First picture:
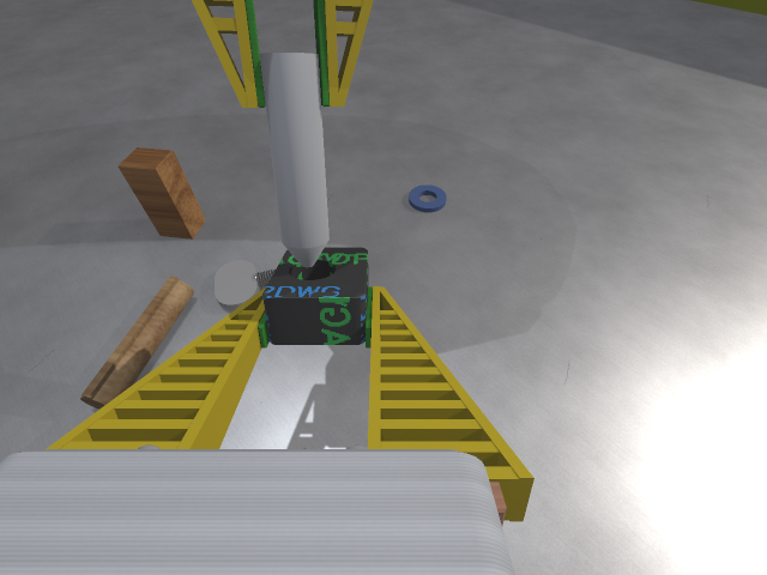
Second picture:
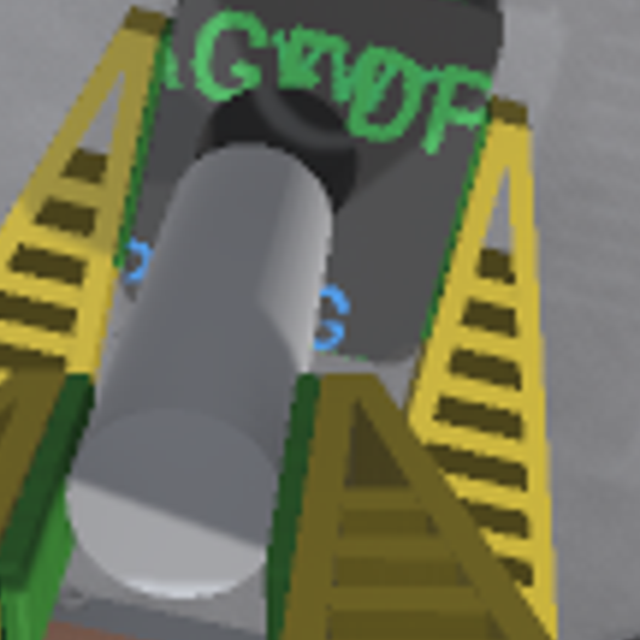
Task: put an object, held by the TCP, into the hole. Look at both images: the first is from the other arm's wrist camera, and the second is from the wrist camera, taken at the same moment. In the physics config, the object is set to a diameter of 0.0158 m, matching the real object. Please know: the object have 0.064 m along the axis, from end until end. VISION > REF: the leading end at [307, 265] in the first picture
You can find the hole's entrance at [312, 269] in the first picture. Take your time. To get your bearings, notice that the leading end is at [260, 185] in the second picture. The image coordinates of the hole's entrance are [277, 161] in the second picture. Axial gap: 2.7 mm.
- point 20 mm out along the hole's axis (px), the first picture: [308, 215]
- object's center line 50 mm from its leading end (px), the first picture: [294, 109]
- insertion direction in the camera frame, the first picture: [0.00, 0.90, 0.44]
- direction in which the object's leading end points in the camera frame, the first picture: [0.00, 0.90, 0.44]
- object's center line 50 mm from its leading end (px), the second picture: [199, 415]
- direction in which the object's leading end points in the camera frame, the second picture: [0.03, -0.43, 0.90]
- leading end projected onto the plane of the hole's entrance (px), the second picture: [262, 176]
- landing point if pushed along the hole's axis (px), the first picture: [308, 272]
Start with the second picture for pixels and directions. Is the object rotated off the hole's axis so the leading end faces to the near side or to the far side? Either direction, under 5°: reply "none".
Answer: none
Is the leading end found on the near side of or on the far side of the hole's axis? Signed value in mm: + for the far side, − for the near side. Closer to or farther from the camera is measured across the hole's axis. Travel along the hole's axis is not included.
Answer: 1.9
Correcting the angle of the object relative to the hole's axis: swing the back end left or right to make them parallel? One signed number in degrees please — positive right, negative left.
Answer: 0
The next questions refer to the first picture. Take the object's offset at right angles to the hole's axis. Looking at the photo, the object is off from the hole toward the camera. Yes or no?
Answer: Yes
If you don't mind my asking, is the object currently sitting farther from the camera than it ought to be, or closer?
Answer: closer
